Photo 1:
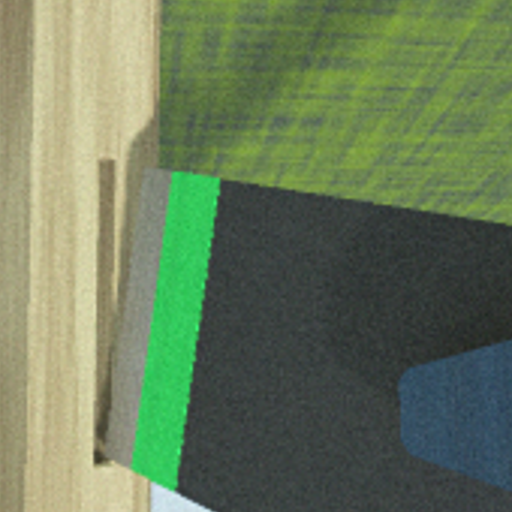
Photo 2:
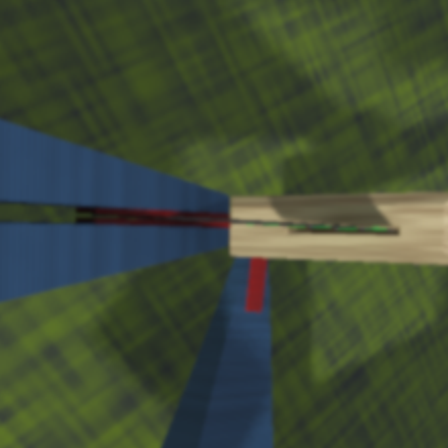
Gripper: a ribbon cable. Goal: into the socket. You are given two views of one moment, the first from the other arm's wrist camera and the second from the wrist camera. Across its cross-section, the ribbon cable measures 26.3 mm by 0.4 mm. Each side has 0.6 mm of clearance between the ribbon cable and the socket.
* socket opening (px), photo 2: (339, 229)
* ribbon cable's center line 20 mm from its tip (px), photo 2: (276, 224)
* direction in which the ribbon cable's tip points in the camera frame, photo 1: [-0.75, -0.18, 0.64]
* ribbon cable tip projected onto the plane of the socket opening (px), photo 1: (110, 312)
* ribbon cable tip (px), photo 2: (333, 227)
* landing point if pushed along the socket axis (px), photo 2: (340, 227)

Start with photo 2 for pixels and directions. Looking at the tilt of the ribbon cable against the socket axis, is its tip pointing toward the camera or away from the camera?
away

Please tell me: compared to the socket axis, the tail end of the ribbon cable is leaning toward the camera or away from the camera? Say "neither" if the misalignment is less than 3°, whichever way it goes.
toward
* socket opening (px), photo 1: (106, 310)

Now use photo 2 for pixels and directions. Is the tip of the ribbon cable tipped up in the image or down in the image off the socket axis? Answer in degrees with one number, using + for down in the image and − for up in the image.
0.5

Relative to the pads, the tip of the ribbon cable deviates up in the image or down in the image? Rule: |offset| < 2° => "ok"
ok
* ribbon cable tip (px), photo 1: (125, 313)
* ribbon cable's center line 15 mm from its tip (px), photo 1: (239, 351)
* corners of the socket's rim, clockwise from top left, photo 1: (101, 157), (117, 159), (112, 462), (95, 465)

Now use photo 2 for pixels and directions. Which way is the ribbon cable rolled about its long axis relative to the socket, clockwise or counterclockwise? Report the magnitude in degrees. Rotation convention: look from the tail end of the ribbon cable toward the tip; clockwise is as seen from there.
1.3° clockwise
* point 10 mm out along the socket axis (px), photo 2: (307, 228)
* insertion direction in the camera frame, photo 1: [-0.76, -0.02, 0.65]
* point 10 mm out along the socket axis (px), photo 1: (177, 315)
